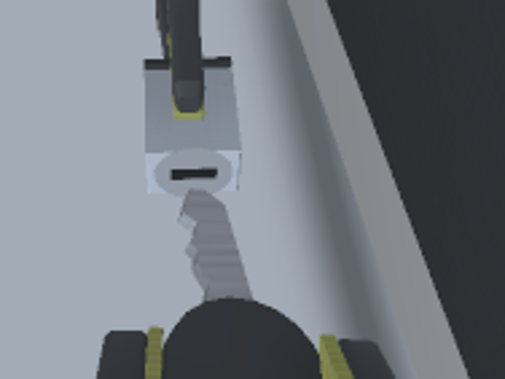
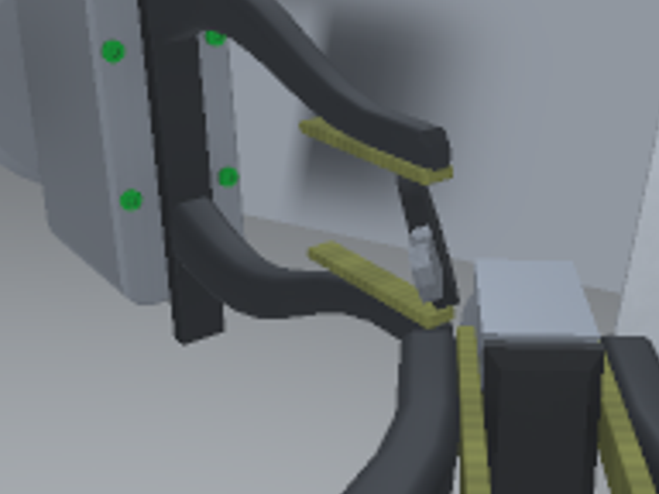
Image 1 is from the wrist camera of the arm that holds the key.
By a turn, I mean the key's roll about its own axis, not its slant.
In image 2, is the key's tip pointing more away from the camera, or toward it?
toward

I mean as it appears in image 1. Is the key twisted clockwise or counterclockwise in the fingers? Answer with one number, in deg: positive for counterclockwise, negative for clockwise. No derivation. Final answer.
-16

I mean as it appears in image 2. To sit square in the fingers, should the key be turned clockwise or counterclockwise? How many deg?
clockwise, 16°
